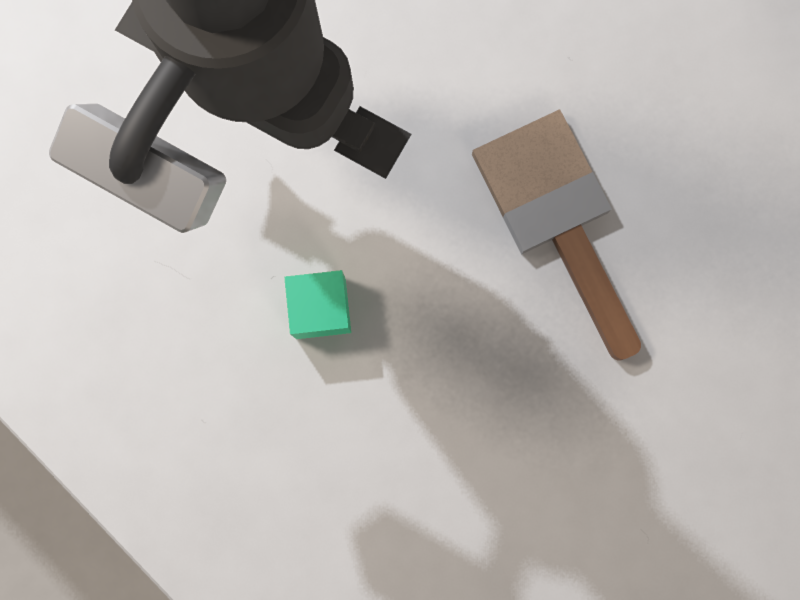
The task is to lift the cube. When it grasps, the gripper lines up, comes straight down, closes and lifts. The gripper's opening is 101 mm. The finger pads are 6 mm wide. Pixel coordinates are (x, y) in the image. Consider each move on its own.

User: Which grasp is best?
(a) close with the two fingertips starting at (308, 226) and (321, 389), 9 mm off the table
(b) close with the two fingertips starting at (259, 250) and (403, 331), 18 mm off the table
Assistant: (a)
